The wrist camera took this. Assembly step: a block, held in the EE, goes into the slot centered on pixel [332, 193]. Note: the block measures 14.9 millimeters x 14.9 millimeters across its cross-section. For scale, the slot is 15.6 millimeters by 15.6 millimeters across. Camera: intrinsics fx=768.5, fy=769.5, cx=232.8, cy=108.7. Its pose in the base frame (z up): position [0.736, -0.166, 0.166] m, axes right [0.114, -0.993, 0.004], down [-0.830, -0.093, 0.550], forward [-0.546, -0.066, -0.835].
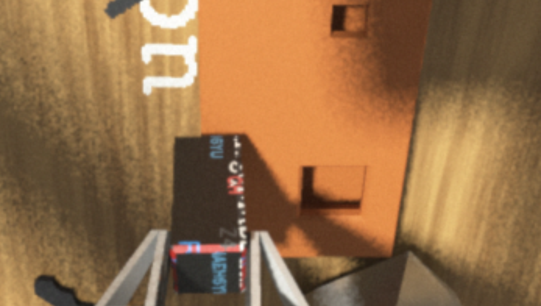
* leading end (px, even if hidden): [207, 157]
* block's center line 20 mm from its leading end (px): [208, 221]
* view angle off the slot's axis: 40°
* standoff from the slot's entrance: 3.2 mm
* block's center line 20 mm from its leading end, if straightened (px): [205, 213]
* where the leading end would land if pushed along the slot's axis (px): [208, 149]

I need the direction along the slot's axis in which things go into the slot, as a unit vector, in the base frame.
[0.00, 0.00, -1.00]

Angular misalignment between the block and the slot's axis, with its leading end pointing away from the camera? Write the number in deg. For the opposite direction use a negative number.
-6

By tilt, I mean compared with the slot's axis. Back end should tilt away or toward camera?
toward

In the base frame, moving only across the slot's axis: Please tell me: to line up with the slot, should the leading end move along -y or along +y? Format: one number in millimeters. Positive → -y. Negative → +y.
32.1

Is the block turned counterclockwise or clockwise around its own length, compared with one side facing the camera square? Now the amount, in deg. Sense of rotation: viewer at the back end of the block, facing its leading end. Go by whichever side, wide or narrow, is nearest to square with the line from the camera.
1° counterclockwise

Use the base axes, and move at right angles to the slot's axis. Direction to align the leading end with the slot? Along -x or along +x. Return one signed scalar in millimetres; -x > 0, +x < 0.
10.2

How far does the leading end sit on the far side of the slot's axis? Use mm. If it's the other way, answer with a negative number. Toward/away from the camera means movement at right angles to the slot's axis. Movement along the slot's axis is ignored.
-16.4

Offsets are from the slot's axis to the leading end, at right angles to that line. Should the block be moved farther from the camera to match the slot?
Yes

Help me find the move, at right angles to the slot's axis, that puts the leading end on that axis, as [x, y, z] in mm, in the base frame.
[-10.2, -32.1, 0.0]
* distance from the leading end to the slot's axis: 33.7 mm
